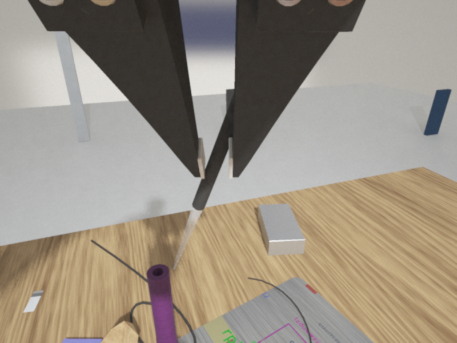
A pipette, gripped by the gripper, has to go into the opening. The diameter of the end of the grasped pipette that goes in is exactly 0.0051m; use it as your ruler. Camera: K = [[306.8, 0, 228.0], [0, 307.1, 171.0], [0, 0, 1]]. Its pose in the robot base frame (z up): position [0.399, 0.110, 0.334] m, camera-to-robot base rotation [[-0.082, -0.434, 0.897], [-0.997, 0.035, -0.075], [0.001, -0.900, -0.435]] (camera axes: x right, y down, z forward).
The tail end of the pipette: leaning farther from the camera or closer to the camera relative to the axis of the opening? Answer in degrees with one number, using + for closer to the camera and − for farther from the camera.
12.5

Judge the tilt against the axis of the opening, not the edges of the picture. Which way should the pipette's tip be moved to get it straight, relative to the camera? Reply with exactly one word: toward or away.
toward

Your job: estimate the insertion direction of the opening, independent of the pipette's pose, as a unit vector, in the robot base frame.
[0.00, 0.00, -1.00]

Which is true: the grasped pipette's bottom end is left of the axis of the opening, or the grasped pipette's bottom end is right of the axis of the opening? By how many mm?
right, 8.6 mm

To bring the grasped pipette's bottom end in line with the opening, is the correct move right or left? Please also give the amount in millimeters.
left, 8.6 mm

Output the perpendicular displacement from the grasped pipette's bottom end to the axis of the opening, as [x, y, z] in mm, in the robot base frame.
[0.4, 8.8, 0.0]

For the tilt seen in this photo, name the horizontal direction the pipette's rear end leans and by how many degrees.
Right, 17.0°

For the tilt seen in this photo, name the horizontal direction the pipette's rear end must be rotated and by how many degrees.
Left, 17.0°

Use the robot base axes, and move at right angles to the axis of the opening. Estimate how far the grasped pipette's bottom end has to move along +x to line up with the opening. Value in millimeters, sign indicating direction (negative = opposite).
0.4
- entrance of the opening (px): [157, 271]
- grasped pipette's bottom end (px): [173, 268]
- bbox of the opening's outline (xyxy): [152, 267, 163, 276]
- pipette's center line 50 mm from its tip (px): [199, 203]
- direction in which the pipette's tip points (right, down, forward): [-0.34, 0.79, 0.52]
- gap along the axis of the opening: 1.9 mm
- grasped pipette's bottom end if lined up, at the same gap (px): [157, 269]
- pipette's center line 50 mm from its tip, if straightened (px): [165, 190]
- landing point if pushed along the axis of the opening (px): [173, 271]
